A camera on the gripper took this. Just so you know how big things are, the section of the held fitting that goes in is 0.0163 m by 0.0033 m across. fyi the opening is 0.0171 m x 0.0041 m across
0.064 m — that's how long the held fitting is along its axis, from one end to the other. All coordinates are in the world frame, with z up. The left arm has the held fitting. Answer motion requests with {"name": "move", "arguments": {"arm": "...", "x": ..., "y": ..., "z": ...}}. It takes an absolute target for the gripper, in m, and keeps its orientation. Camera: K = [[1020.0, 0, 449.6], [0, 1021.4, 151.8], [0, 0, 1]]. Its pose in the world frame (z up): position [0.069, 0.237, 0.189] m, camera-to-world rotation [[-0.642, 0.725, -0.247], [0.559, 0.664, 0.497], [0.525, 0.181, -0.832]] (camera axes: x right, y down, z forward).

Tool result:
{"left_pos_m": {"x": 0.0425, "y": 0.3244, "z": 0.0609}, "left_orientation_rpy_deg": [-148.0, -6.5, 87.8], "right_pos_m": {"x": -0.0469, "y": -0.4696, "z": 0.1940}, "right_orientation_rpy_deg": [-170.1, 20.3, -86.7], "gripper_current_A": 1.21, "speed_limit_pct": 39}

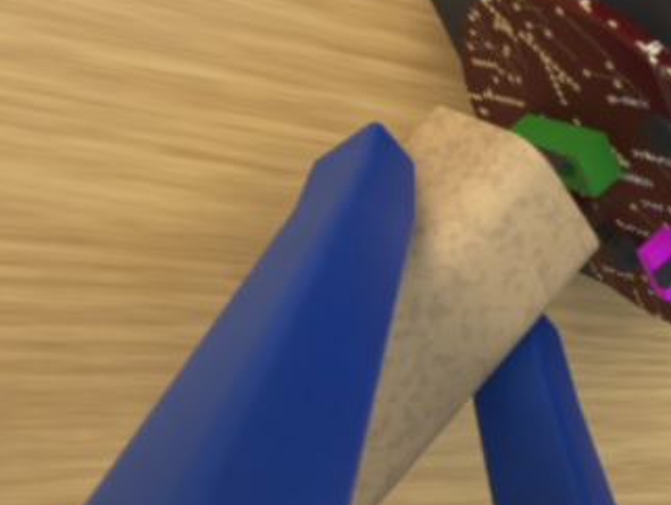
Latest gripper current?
1.21 A

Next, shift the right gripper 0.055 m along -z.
{"name": "move", "arguments": {"arm": "right", "x": -0.0469, "y": -0.4696, "z": 0.1390}}

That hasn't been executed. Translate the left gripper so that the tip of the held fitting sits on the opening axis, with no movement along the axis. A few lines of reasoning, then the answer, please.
Now at {"x": 0.0425, "y": 0.3244, "z": 0.0609}
Move by {"x": 0.0018, "y": 0.0091, "z": -0.0102}
x: 0.0425 + 0.0018 = 0.0443
y: 0.3244 + 0.0091 = 0.3335
z: 0.0609 - 0.0102 = 0.0507
=> {"name": "move", "arguments": {"arm": "left", "x": 0.0443, "y": 0.3335, "z": 0.0507}}
